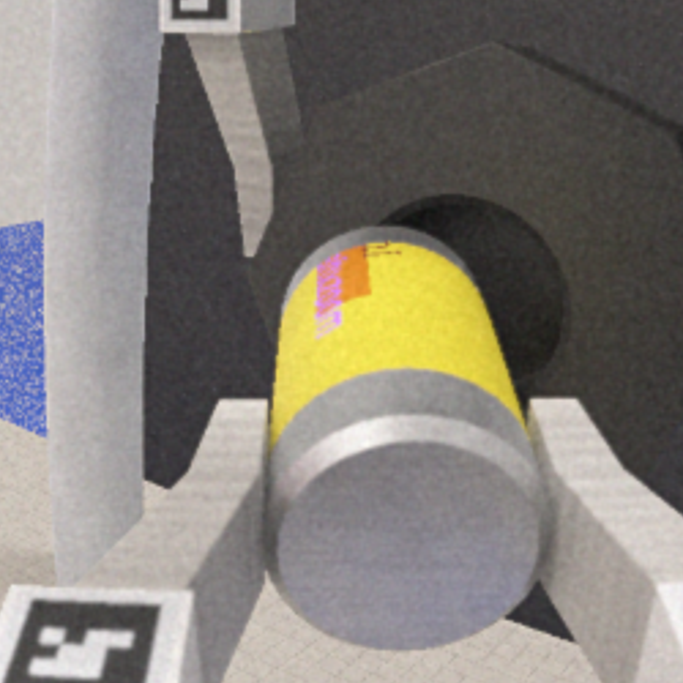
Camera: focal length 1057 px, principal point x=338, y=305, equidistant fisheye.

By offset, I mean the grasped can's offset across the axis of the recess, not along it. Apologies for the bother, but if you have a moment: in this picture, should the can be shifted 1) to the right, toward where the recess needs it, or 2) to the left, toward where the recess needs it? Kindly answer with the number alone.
1
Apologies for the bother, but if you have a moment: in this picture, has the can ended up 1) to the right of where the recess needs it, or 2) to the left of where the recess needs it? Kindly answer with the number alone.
2
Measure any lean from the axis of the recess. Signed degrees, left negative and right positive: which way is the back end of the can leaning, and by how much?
+22°
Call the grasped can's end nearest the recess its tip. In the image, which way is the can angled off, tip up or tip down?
Tip up
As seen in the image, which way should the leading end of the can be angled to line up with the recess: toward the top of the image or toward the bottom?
bottom
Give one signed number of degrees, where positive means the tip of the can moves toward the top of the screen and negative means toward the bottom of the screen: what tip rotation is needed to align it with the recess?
-10
